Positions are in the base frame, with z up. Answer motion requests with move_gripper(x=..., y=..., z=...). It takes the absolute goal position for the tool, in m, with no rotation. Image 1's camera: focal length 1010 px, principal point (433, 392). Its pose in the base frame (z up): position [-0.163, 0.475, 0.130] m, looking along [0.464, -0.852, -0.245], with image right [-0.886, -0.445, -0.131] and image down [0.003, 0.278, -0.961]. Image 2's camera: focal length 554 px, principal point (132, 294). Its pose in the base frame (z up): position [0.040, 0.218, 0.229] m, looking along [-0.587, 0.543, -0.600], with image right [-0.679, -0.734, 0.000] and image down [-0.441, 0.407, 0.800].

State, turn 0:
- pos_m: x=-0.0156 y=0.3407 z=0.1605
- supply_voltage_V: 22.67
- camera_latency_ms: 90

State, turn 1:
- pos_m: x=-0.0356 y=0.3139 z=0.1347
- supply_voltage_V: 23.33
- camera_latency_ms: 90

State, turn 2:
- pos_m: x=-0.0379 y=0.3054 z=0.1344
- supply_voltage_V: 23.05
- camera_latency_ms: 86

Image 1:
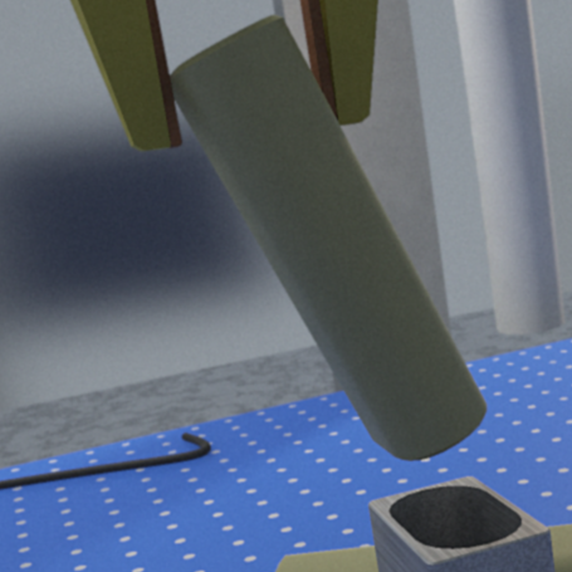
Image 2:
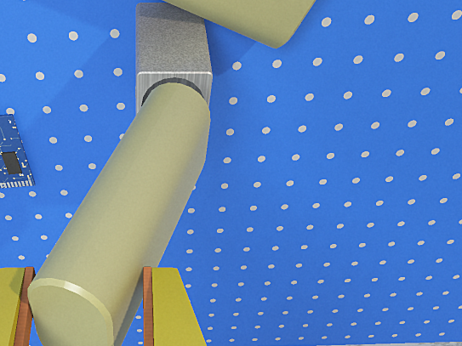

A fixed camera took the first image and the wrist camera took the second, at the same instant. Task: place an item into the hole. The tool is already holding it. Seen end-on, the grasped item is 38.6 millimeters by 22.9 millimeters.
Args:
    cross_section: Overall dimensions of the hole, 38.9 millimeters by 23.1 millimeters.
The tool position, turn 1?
x=-0.0356 y=0.3139 z=0.1347

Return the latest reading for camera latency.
86 ms

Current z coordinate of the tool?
0.1344 m

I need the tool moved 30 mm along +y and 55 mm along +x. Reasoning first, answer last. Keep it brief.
Now at x=-0.0379 y=0.3054 z=0.1344
Move by x=0.0550 y=0.0300 z=0.0000
x: -0.0379 + 0.0550 = 0.0171
y: 0.3054 + 0.0300 = 0.3354
z: 0.1344 + 0.0000 = 0.1344
Final answer: move_gripper(x=0.0171, y=0.3354, z=0.1344)
